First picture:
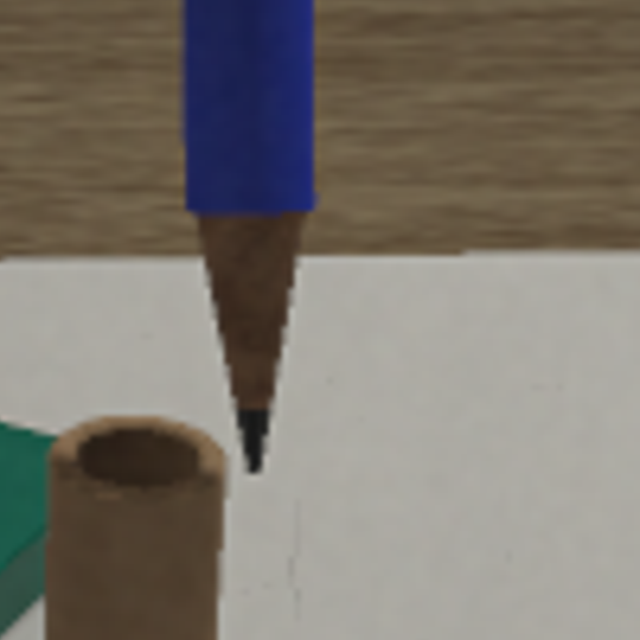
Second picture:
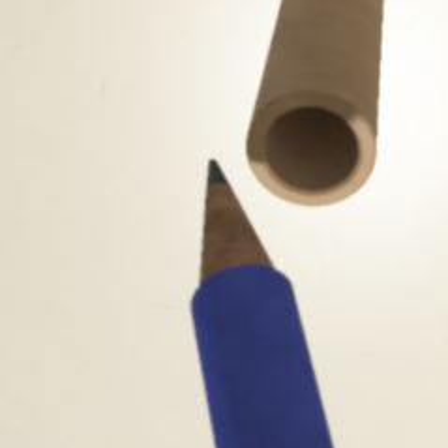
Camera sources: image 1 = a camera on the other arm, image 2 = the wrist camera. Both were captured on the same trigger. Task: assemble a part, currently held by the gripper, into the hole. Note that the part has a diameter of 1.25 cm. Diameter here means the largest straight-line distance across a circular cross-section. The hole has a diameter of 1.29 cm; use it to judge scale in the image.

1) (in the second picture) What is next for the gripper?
Swing the part's back end 18 deg left and 12 deg to the near side, pivoting on its leading end. Shift the part 13 mm right and 4 mm to the near side. Then push it straight in.
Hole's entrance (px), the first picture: [138, 454]
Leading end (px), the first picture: [254, 471]
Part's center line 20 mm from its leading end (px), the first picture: [251, 265]
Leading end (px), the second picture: [212, 162]
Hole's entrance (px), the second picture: [311, 151]
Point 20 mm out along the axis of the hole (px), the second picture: [300, 224]
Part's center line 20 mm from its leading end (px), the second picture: [235, 269]
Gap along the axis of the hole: 2 mm
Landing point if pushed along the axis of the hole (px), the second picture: [214, 154]
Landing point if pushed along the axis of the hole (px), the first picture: [252, 491]
